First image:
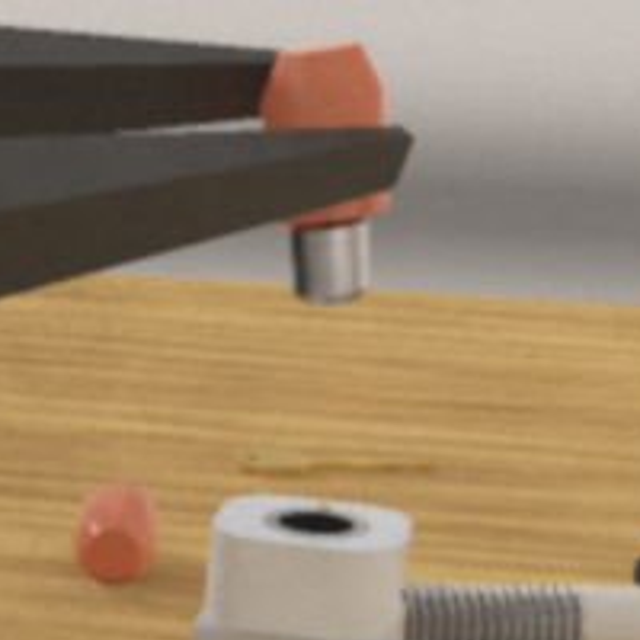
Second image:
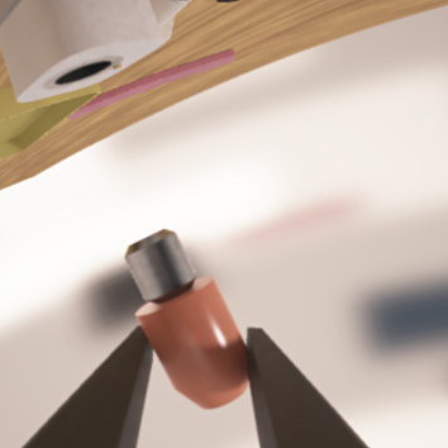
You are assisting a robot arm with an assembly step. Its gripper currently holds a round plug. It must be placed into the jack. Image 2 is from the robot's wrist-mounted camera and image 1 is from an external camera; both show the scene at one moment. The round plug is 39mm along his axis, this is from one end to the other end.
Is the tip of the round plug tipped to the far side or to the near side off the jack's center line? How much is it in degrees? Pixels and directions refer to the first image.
Near side, 1°
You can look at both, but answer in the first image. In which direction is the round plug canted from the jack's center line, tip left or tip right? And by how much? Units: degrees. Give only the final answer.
Right, 9°
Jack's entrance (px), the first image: (315, 523)
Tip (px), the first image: (331, 300)
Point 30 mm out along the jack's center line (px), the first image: (336, 347)
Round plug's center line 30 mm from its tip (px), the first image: (323, 109)
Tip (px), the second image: (146, 236)
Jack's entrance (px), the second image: (83, 72)
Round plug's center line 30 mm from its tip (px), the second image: (206, 359)
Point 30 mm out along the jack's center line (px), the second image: (129, 203)
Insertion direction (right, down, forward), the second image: [-0.31, -0.89, -0.33]
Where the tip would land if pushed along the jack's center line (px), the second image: (87, 69)
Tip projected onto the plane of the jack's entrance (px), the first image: (306, 522)
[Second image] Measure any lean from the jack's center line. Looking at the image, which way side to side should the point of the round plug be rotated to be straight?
Right
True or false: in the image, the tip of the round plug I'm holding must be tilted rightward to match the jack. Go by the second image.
True
